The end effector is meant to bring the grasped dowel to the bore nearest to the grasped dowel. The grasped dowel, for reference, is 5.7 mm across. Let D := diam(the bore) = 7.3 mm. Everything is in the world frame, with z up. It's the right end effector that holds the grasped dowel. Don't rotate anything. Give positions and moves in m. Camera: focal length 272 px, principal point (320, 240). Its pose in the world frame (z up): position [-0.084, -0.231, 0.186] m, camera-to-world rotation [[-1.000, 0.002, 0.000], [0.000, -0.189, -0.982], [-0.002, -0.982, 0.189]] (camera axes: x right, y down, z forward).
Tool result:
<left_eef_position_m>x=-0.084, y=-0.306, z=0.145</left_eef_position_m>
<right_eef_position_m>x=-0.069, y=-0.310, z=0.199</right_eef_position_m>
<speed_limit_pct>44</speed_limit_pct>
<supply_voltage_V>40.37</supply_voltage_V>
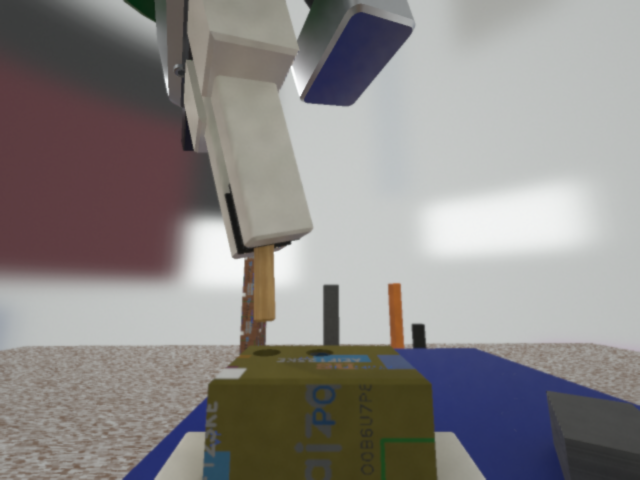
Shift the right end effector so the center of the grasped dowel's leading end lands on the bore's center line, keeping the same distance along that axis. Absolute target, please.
x=-0.070, y=-0.309, z=0.199
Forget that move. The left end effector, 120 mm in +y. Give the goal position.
x=-0.084, y=-0.186, z=0.145
